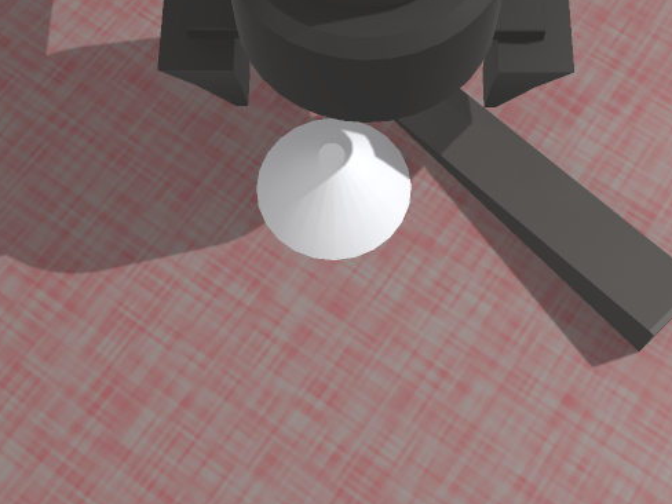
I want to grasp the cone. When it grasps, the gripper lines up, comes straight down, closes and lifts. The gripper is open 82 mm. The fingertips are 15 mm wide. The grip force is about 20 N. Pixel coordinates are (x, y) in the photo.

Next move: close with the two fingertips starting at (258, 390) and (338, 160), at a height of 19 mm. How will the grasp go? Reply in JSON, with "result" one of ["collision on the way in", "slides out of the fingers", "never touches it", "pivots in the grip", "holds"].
{"result": "collision on the way in"}
